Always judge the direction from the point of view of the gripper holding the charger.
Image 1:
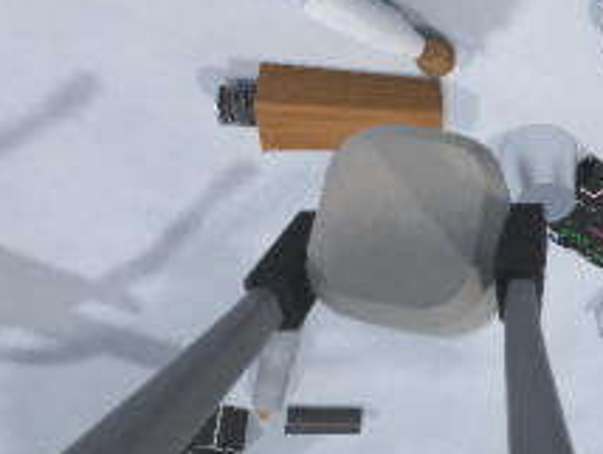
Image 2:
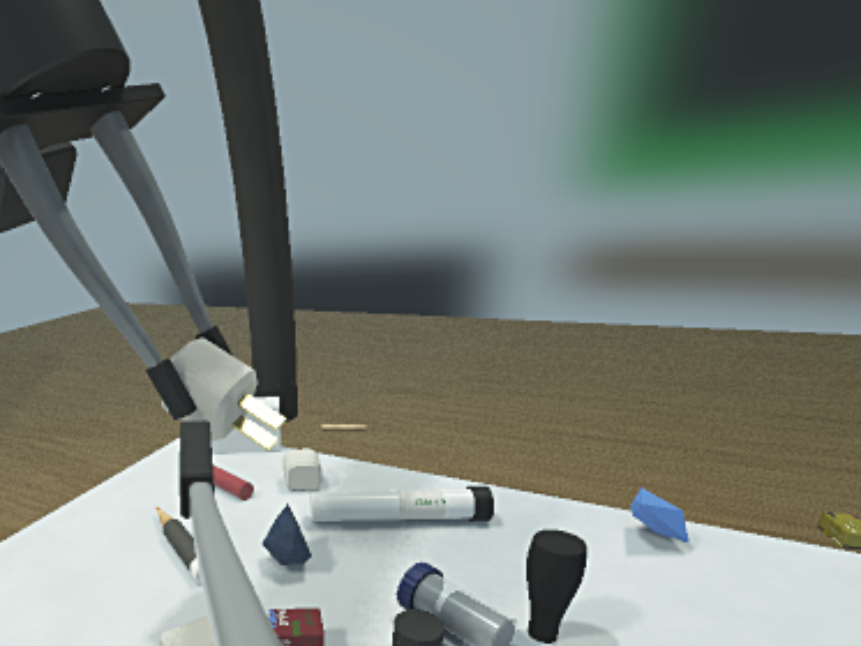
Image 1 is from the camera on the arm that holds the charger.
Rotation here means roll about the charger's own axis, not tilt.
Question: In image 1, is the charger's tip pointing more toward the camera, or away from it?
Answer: away
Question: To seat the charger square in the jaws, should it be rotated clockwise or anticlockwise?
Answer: anticlockwise
